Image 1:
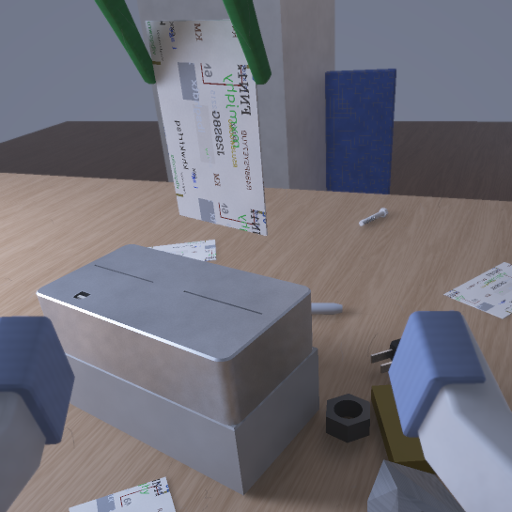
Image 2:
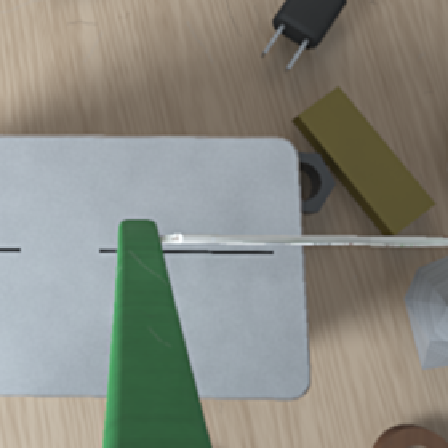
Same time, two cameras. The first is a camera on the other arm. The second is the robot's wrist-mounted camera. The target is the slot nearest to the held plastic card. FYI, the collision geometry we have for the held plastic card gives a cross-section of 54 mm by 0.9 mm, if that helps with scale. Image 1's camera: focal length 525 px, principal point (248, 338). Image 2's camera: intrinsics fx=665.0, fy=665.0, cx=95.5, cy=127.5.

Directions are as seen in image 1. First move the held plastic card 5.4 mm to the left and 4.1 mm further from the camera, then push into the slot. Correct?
Not yet. Tilt the held plastic card's rear end 4° further from the camera, pivoting on its leading end. Then make that move, and guide it straight in.
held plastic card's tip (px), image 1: (221, 224)
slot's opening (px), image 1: (220, 301)
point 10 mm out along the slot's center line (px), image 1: (218, 285)
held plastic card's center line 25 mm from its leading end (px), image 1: (214, 174)
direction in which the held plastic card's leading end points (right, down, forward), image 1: [0.09, 0.79, 0.60]
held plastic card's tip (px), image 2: (235, 241)
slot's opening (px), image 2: (186, 251)
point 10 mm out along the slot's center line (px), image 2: (190, 250)
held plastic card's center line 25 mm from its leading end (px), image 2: (263, 241)
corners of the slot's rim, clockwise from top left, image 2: (102, 248), (270, 250), (270, 254), (102, 252)
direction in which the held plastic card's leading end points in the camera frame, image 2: [-0.03, 0.17, 0.98]
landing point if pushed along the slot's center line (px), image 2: (207, 250)
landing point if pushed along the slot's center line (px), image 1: (231, 304)
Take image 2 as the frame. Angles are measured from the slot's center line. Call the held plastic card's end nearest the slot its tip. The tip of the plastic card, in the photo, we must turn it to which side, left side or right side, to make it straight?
right
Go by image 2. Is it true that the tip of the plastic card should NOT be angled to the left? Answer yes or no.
yes
